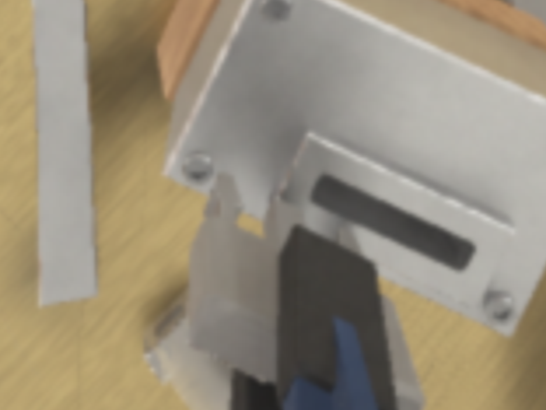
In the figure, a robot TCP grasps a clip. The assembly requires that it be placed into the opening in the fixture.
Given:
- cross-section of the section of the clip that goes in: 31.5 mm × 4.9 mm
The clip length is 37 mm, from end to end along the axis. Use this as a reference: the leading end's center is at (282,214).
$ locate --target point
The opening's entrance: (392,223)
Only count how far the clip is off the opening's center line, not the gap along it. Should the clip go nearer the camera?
No
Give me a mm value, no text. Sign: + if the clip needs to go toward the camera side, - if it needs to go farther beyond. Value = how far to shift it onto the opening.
-5.9
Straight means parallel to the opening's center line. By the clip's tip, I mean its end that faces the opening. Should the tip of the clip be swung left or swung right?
It should be swung right.
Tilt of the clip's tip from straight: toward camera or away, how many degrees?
Away, 5°
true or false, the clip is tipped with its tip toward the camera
false
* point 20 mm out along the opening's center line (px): (414,310)
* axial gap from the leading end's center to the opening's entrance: 1.5 mm
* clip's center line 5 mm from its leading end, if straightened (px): (283,233)
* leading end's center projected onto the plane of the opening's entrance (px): (282,208)
